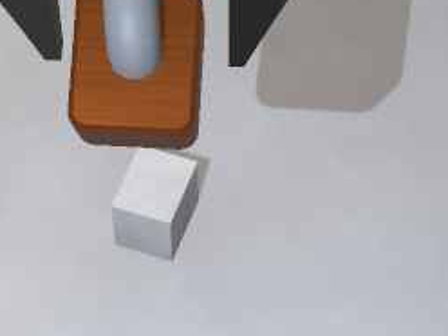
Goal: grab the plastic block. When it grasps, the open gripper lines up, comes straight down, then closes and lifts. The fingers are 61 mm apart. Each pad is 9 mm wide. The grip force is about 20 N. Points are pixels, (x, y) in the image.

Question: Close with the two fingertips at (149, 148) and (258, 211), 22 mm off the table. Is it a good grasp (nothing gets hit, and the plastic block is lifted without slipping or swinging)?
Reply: No
